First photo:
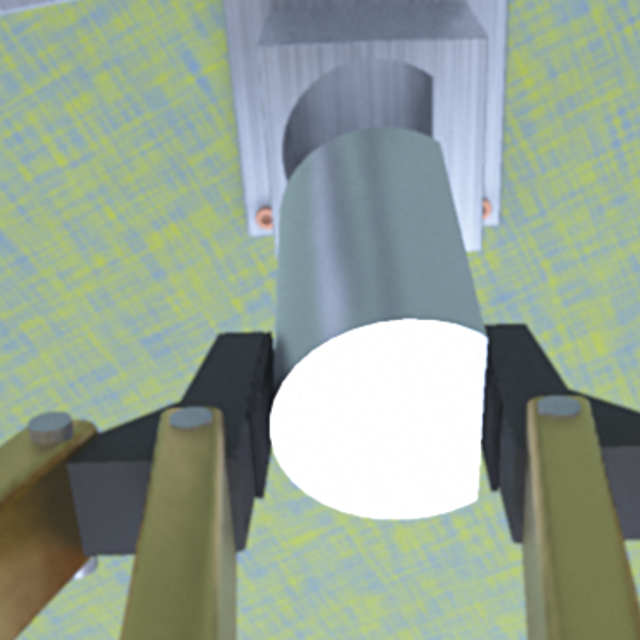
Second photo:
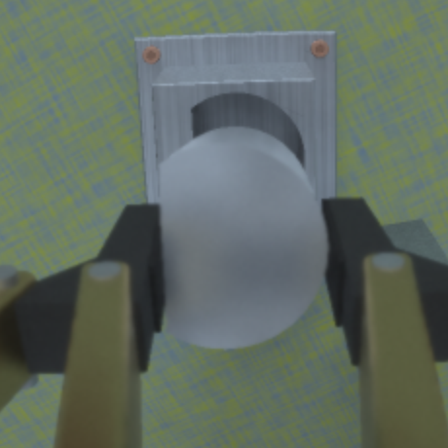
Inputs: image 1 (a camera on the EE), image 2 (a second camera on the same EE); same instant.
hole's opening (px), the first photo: (376, 155)
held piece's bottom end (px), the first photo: (380, 221)
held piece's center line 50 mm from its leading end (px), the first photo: (404, 421)
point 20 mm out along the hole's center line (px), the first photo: (379, 189)
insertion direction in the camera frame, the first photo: [-0.02, -0.52, 0.86]
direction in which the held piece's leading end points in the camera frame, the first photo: [-0.05, -0.64, 0.76]
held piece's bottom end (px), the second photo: (235, 201)
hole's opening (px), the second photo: (236, 160)
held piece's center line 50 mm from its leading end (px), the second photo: (222, 247)
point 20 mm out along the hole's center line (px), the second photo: (235, 180)
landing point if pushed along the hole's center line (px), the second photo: (237, 160)
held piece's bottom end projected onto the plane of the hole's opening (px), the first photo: (374, 154)
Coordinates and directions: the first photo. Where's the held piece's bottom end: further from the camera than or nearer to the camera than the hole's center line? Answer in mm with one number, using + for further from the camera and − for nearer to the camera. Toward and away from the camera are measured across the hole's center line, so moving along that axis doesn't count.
-0.2
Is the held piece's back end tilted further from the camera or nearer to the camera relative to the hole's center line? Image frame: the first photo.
further
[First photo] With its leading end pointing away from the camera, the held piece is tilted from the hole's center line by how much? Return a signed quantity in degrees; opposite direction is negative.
-9
